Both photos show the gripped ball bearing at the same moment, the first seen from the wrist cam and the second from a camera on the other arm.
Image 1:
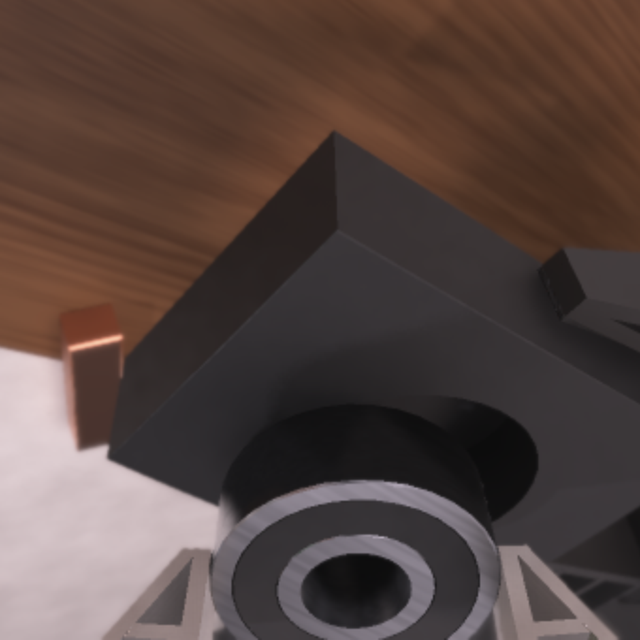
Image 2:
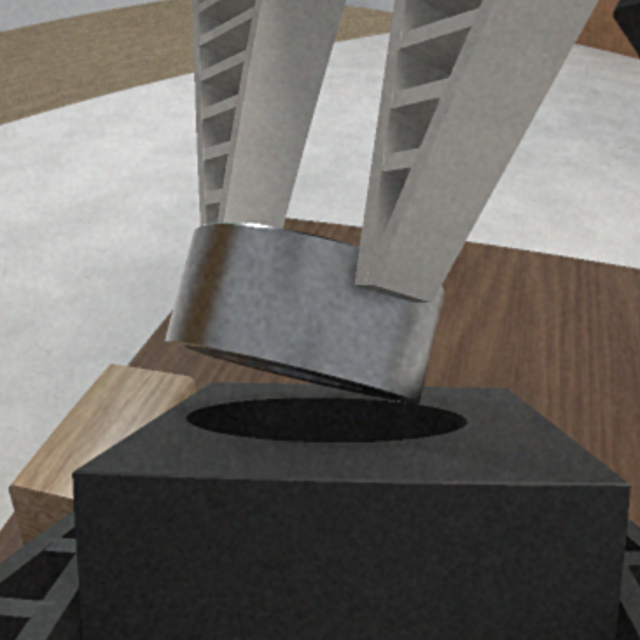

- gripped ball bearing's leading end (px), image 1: [352, 511]
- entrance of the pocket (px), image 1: [408, 479]
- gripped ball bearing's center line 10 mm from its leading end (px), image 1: [354, 555]
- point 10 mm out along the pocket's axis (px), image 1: [413, 532]
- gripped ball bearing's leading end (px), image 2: [292, 372]
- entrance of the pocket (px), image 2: [326, 416]
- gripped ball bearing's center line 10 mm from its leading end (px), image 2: [307, 310]
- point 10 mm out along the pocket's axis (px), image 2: [327, 348]
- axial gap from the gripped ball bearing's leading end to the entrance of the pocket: 6 mm
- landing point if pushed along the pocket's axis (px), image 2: [291, 408]
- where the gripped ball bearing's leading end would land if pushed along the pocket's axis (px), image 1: [351, 482]

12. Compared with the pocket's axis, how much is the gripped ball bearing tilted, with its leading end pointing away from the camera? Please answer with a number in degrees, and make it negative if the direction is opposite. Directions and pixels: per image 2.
-9

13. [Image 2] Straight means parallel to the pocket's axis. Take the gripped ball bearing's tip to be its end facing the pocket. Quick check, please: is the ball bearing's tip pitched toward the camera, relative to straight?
Yes

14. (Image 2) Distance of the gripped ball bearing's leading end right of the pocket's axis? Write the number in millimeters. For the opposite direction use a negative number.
-5

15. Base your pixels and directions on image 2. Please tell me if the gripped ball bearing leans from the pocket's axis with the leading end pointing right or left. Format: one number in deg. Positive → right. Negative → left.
-13

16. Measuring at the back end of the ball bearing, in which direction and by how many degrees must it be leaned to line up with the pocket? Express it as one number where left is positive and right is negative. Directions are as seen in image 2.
+13°

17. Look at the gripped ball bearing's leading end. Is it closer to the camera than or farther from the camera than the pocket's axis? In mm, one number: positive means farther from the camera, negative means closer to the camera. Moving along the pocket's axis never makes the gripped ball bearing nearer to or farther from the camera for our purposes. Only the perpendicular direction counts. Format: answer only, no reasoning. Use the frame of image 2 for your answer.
7

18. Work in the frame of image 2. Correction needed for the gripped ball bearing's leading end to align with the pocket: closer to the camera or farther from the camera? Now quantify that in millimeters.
7 mm closer
